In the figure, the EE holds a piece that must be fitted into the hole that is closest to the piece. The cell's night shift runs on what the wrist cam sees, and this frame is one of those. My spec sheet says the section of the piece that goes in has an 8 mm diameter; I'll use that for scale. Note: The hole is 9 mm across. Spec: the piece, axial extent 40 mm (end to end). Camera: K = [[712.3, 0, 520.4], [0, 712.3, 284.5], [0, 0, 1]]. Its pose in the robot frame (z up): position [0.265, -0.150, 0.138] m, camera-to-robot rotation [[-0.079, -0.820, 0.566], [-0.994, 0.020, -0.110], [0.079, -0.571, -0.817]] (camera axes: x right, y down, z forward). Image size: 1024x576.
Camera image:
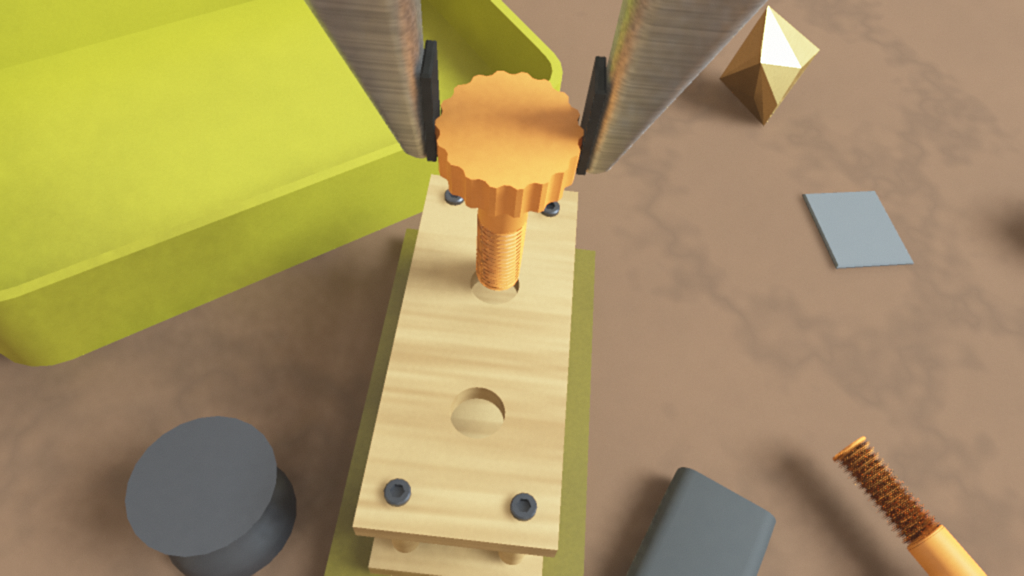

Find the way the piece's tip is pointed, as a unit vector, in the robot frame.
[0.15, -0.02, -0.99]
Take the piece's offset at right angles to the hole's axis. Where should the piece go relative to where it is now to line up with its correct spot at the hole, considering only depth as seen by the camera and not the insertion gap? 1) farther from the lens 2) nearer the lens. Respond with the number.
2
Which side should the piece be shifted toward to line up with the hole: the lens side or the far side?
the lens side
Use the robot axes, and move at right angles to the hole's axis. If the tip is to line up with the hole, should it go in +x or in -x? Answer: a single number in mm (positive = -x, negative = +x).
1
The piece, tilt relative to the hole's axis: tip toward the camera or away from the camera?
Away
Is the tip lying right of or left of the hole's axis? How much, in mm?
0 mm
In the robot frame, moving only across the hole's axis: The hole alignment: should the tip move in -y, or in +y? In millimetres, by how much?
0 mm
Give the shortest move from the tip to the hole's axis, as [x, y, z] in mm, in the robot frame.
[-1.2, 0.5, 0.0]
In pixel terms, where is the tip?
[497, 272]
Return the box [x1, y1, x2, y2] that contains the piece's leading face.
[476, 253, 518, 291]
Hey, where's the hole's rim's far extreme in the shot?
[496, 264]
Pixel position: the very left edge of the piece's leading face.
[476, 270]
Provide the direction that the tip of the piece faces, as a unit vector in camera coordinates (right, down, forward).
[-0.07, 0.45, 0.89]
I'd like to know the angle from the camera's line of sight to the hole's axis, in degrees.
35°
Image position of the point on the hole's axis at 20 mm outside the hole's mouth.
[501, 211]
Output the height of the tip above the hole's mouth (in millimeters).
2 mm
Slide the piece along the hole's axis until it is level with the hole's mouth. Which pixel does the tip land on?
[497, 278]
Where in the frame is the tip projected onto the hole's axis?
[495, 277]
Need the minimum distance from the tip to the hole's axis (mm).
1 mm
